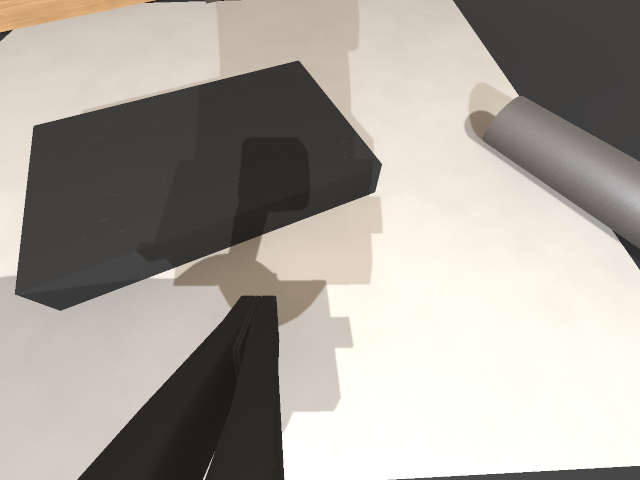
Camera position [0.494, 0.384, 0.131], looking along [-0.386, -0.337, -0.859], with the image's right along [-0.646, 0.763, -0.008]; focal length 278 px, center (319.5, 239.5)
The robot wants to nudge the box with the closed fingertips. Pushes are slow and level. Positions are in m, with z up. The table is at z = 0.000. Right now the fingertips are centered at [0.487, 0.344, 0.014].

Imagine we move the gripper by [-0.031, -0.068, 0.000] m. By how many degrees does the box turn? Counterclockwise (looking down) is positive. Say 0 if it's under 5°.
0
